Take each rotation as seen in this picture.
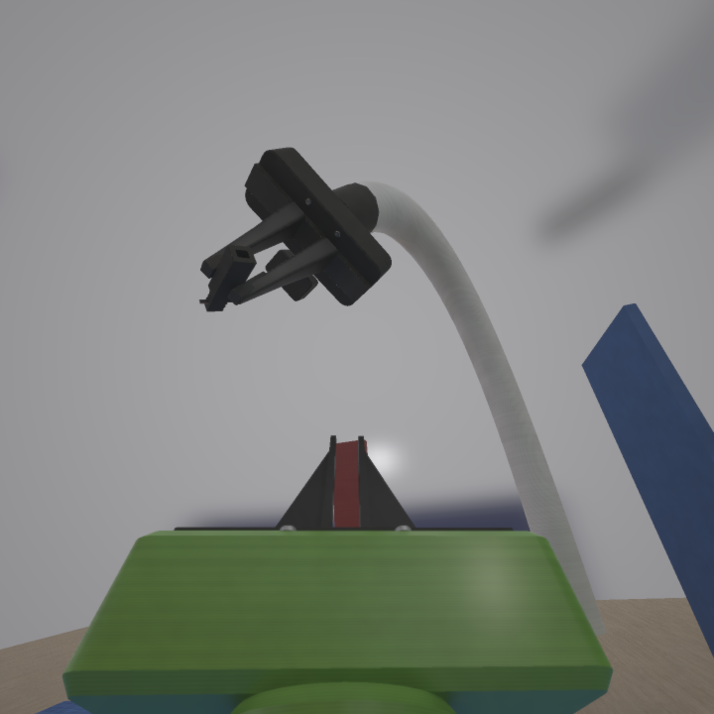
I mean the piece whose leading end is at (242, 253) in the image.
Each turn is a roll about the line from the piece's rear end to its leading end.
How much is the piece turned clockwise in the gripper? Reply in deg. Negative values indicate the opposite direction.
30
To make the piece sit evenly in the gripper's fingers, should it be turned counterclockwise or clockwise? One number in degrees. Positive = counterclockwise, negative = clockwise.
30
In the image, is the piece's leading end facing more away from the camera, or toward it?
toward
